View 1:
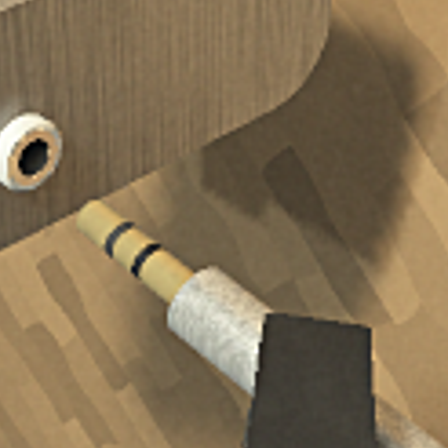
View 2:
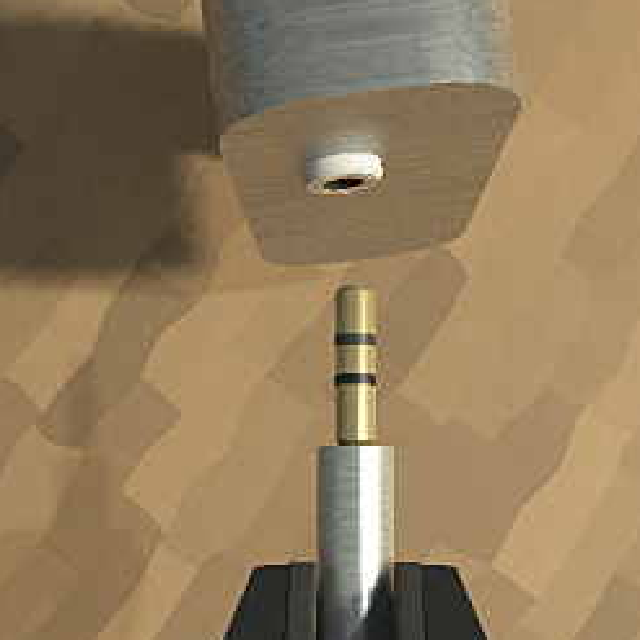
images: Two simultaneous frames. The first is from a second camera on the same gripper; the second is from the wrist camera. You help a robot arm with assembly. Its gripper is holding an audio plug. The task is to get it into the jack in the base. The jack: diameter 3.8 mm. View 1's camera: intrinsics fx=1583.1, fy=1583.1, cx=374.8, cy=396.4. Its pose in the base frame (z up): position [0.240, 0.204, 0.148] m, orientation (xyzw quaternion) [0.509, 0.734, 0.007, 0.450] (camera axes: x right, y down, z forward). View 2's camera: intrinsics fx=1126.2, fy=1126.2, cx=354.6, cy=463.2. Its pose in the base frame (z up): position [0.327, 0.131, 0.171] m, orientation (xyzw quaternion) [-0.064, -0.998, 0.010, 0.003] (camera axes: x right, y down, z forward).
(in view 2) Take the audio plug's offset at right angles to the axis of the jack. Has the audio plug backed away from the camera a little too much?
No

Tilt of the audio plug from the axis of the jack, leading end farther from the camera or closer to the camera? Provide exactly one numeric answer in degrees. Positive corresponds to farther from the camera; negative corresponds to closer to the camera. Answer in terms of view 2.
+1

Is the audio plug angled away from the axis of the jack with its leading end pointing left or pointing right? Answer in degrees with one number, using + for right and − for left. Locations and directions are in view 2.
+7

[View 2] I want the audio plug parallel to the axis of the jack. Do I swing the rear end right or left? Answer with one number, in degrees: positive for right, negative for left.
+7
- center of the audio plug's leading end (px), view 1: (88, 213)
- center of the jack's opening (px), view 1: (34, 157)
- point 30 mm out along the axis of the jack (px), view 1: (268, 305)
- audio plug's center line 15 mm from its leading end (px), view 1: (204, 306)
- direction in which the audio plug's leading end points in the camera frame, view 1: [-0.73, -0.58, 0.36]
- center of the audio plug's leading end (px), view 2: (355, 287)
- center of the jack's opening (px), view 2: (342, 183)
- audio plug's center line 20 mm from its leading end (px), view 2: (355, 516)
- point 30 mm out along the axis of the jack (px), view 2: (385, 516)
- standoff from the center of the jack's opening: 10 mm
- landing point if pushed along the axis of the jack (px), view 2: (340, 177)
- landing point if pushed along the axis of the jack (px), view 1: (16, 167)

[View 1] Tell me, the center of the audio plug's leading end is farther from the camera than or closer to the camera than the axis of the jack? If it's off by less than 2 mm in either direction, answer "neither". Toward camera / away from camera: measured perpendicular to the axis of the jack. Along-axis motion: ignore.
neither
